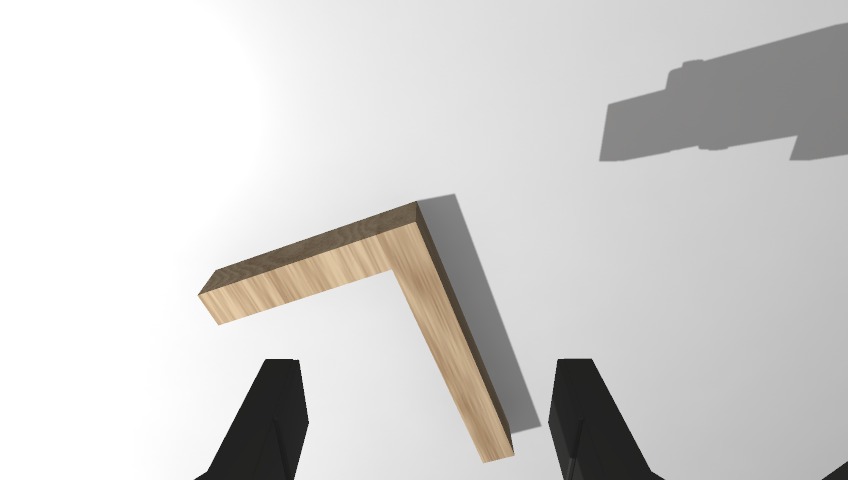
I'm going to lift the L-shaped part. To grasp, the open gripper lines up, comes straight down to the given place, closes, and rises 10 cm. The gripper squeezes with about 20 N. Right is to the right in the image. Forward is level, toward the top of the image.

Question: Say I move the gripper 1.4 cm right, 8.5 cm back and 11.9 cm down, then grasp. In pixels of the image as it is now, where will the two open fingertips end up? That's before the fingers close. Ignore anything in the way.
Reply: (396, 347) and (510, 347)

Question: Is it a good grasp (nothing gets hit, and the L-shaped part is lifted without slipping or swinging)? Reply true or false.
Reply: true

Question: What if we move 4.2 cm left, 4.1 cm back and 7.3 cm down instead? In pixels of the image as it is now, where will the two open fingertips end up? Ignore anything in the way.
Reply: (252, 336) and (400, 336)

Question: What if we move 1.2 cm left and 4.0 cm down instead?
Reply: (294, 299) and (487, 298)
